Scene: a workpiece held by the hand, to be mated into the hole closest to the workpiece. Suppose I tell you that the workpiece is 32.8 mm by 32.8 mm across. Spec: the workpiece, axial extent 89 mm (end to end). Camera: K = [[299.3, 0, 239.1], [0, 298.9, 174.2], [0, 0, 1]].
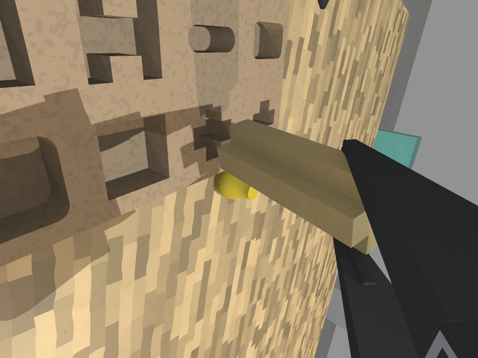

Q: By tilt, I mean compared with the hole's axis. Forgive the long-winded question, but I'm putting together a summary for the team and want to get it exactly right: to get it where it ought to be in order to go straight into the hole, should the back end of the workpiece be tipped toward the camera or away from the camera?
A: Away

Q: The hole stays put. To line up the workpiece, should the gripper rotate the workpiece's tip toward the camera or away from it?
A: Rotate the tip 15° toward the camera.

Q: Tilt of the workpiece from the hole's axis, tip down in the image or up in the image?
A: Up

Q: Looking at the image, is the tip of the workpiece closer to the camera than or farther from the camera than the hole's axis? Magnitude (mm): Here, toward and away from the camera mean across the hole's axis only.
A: 1.4 mm farther

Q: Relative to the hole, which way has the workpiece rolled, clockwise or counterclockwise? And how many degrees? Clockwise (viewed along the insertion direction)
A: 10 deg counterclockwise
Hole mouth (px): (213, 133)
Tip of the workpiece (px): (241, 148)
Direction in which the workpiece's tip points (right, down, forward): [-0.57, -0.34, 0.75]

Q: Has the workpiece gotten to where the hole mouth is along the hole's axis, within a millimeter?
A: No
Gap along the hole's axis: 23.5 mm
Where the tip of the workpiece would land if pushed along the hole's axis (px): (213, 139)
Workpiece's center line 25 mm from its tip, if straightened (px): (277, 159)
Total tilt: 15 deg
